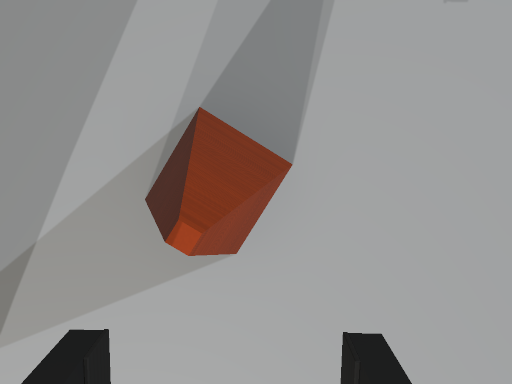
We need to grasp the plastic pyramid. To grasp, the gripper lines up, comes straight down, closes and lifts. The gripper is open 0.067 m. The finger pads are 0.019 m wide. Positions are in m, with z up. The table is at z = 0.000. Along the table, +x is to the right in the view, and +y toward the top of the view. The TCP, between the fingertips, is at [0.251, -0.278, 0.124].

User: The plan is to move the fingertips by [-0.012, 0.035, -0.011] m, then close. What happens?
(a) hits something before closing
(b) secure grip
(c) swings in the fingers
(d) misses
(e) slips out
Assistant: b

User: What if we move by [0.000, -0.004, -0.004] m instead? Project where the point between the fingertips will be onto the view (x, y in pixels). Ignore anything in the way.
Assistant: [227, 366]

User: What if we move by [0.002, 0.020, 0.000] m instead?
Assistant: [233, 296]

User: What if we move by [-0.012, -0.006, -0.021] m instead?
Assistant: [195, 346]
